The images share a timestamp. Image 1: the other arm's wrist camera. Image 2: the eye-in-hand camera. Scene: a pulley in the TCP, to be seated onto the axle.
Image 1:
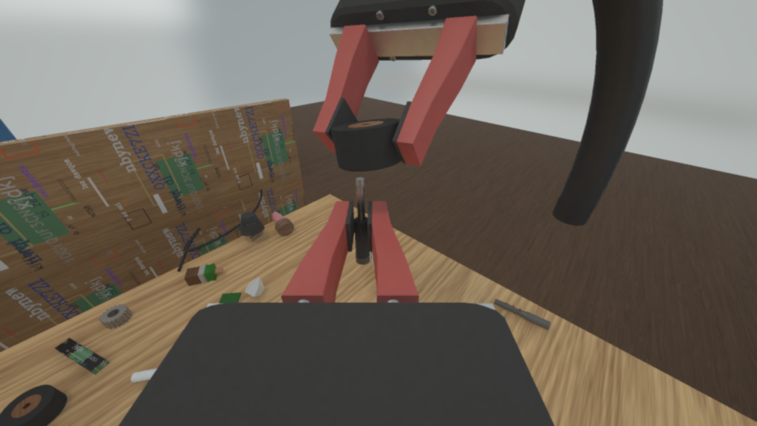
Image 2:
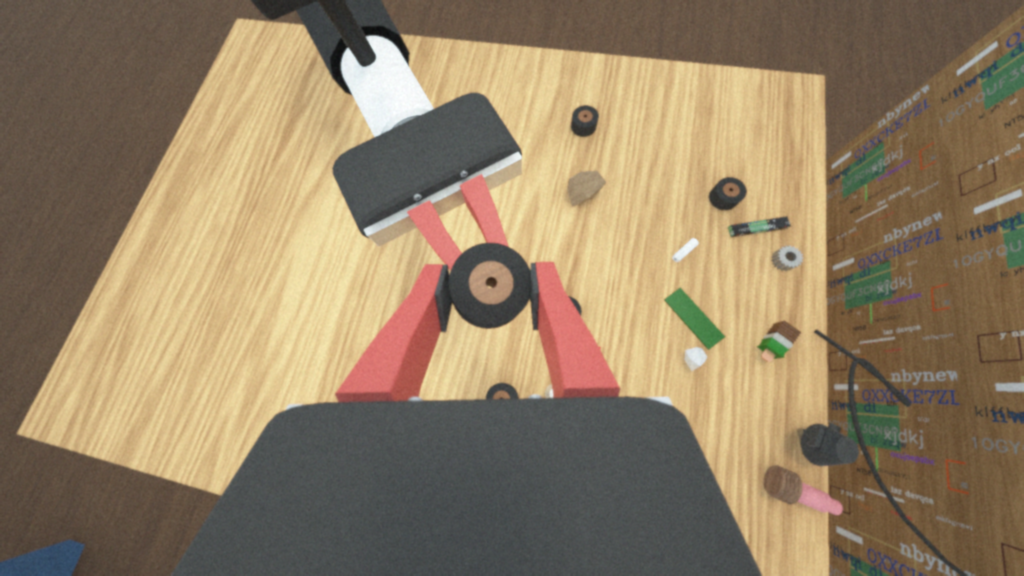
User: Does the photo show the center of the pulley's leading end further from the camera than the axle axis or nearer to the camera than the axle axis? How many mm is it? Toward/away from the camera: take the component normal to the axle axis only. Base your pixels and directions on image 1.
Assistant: 0 mm

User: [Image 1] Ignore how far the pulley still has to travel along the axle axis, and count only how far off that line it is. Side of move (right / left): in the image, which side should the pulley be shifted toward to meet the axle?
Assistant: Left

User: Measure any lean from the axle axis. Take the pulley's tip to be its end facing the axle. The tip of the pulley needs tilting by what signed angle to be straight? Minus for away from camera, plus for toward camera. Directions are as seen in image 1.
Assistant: -3.6°

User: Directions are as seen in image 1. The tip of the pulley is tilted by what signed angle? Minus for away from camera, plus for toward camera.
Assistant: +3.6°

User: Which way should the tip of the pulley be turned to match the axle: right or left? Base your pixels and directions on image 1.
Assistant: Left
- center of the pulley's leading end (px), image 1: (370, 161)
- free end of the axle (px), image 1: (359, 178)
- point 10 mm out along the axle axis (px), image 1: (359, 163)
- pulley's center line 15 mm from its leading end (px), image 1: (367, 136)
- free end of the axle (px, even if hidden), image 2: (500, 288)
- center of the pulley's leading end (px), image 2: (488, 291)
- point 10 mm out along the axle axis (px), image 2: (499, 284)
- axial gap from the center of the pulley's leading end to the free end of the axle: 11 mm
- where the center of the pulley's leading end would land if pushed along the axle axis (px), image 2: (490, 295)
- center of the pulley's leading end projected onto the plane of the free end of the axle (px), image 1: (371, 178)
